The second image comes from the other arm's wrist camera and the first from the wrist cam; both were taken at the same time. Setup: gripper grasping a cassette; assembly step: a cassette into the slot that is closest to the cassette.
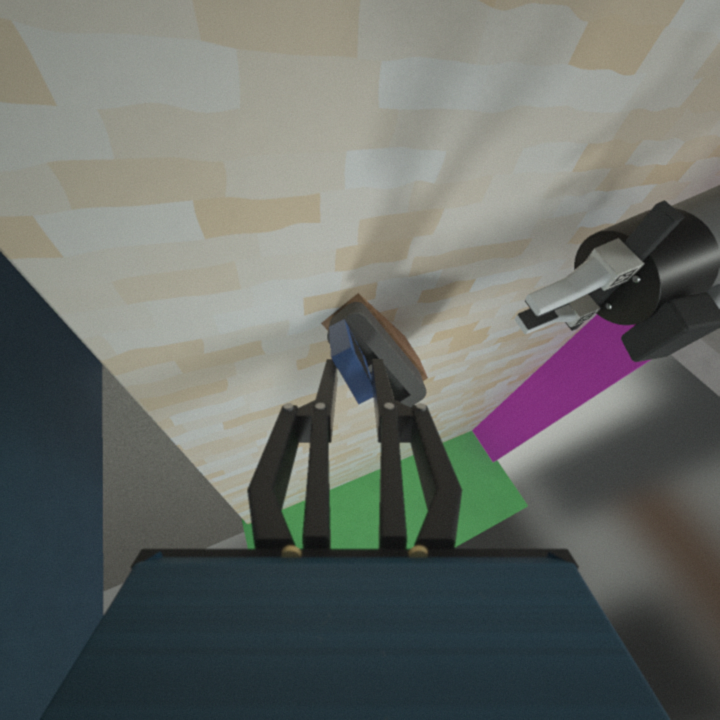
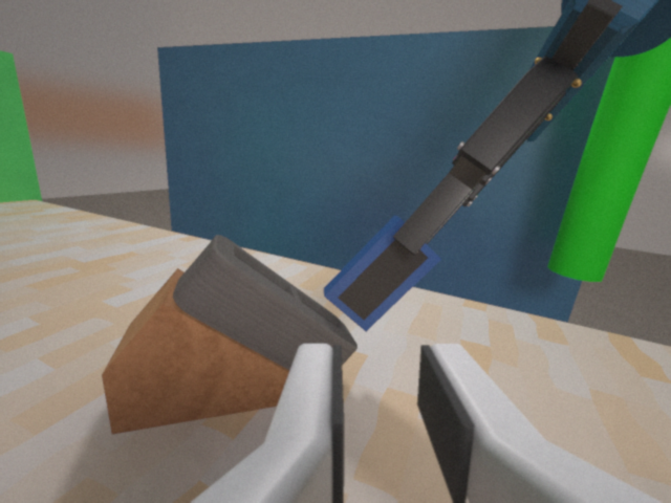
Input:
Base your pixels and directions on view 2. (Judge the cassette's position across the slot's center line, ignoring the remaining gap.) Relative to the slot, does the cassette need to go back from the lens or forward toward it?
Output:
Forward toward the lens, 5.8 mm.
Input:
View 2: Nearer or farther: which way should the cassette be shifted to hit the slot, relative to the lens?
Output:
Nearer
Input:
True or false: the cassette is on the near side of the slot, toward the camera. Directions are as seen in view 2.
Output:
False
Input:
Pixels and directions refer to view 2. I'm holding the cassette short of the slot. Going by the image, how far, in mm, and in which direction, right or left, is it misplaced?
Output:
9.2 mm, right
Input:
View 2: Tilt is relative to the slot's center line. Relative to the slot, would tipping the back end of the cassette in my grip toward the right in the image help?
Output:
No
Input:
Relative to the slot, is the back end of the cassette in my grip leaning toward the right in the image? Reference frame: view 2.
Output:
Yes
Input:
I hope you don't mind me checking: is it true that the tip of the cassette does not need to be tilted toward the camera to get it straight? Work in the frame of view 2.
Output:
No
